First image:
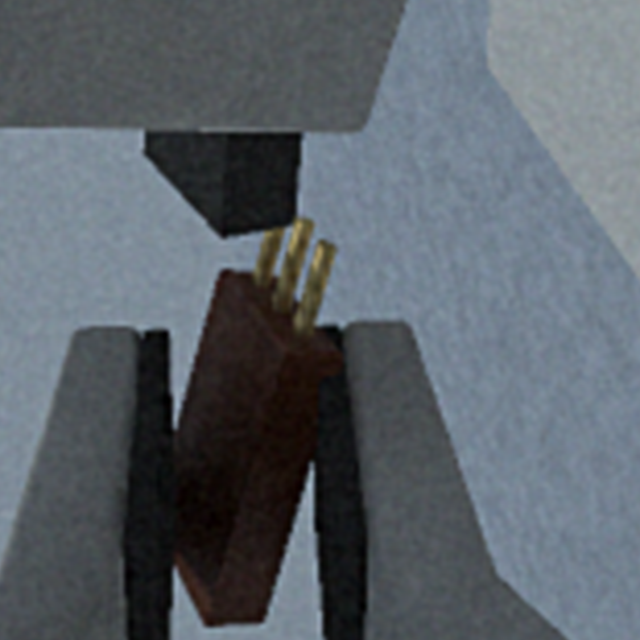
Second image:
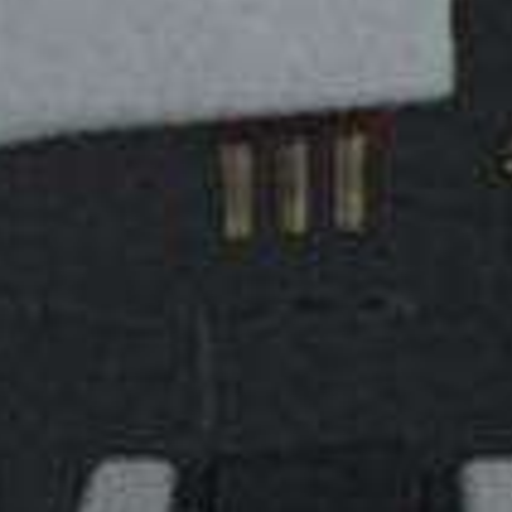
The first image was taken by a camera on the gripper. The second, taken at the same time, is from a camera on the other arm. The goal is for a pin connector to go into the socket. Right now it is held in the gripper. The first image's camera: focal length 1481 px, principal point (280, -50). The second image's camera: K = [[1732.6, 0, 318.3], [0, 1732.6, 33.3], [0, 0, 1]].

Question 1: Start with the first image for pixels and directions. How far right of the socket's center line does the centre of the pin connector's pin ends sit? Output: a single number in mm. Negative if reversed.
6.0
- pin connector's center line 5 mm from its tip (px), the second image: (292, 152)
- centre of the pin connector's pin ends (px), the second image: (293, 227)
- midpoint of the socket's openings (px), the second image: (308, 306)
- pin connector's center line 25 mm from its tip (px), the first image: (211, 546)
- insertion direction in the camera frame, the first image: [0.07, -0.95, -0.29]
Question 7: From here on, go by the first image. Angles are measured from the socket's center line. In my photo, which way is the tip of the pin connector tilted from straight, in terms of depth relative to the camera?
Away from the camera
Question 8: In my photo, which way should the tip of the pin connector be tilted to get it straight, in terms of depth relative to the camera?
Toward the camera
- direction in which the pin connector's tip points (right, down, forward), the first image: [0.26, -0.95, -0.19]
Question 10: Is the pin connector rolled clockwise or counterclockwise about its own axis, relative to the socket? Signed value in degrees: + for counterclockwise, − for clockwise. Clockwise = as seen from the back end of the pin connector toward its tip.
4
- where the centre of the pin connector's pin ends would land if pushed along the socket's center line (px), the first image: (309, 176)
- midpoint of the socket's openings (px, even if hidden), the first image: (215, 193)
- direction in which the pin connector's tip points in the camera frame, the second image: [0.01, 0.95, 0.30]
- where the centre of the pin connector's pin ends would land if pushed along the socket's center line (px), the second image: (295, 279)
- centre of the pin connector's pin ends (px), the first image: (305, 221)
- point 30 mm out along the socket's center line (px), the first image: (191, 580)
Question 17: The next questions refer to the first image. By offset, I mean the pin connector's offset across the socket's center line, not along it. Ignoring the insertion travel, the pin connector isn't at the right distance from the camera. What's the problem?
It's too far from the camera.
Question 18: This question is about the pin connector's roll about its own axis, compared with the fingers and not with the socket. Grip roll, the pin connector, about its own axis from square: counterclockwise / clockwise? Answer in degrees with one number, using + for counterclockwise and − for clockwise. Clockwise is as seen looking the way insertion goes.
-22
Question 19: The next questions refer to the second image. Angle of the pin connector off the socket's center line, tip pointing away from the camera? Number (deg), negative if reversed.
12
